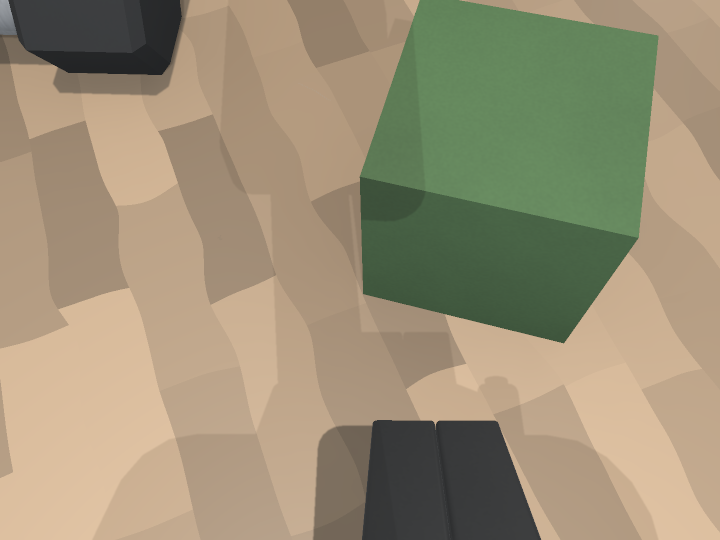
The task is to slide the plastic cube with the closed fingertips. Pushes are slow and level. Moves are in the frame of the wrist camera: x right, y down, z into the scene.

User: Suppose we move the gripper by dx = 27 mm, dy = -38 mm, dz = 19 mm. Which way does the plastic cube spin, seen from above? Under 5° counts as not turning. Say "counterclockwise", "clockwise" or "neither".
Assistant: counterclockwise

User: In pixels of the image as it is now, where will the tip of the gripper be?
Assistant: [561, 240]

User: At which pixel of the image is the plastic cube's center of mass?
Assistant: [496, 177]
